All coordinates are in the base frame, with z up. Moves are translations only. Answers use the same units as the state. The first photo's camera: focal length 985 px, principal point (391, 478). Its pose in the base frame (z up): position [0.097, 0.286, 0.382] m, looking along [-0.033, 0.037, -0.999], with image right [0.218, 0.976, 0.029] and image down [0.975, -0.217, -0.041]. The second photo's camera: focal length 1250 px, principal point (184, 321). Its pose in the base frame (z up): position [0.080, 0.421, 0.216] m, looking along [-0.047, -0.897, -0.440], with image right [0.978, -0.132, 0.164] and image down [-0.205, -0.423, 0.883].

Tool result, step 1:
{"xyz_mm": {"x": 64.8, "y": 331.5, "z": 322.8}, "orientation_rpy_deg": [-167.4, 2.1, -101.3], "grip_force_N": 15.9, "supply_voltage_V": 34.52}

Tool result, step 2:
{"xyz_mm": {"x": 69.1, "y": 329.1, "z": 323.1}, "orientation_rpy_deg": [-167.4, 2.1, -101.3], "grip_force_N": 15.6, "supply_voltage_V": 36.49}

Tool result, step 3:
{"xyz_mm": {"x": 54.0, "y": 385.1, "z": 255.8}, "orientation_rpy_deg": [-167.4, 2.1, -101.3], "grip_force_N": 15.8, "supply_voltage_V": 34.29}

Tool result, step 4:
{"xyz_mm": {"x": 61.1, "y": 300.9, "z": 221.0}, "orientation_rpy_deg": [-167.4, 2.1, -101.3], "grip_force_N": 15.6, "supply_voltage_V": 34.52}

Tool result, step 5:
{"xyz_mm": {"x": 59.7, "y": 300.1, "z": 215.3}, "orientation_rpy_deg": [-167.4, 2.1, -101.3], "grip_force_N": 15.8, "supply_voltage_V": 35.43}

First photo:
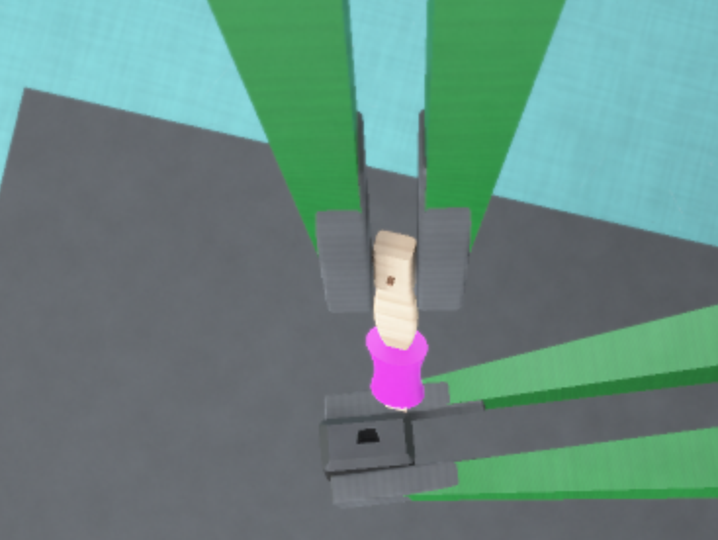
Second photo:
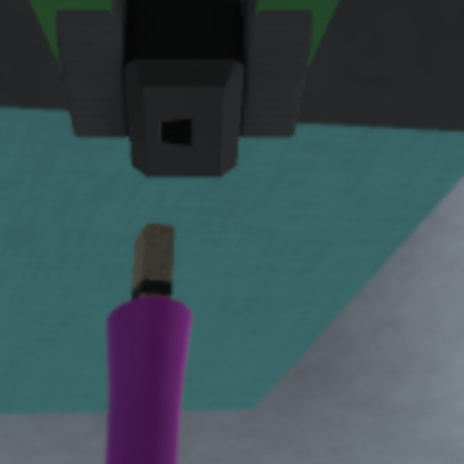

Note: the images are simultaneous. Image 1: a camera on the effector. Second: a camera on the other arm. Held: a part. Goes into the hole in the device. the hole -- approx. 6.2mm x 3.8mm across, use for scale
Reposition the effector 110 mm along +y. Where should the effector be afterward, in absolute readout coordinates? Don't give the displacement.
{"x": 59.7, "y": 410.1, "z": 215.3}
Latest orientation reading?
[-167.4, 2.1, -101.3]
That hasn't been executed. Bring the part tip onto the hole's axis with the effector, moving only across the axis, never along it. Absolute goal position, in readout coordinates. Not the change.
{"x": 61.0, "y": 291.7, "z": 215.5}
